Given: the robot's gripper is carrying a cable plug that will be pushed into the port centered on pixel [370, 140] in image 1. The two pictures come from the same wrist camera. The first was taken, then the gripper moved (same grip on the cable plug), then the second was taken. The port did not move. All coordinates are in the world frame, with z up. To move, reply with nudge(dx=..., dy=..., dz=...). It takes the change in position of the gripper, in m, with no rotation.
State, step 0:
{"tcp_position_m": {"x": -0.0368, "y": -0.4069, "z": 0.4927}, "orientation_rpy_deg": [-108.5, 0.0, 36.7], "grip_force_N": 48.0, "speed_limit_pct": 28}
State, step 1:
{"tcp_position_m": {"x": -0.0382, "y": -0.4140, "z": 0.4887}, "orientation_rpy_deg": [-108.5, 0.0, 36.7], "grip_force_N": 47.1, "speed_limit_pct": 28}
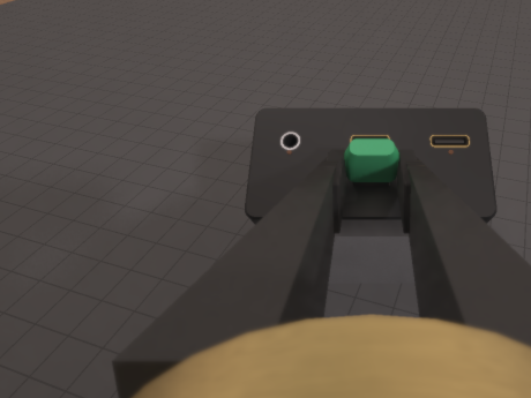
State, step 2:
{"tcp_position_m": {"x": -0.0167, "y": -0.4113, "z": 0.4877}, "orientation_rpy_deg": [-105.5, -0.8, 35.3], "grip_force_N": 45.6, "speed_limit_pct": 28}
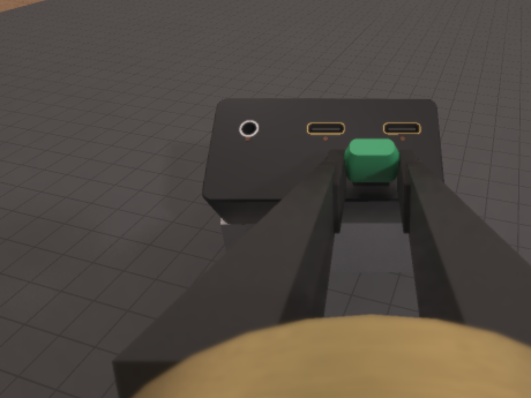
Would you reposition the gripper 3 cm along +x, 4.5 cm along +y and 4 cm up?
nudge(dx=0.0300, dy=0.0450, dz=0.0400)
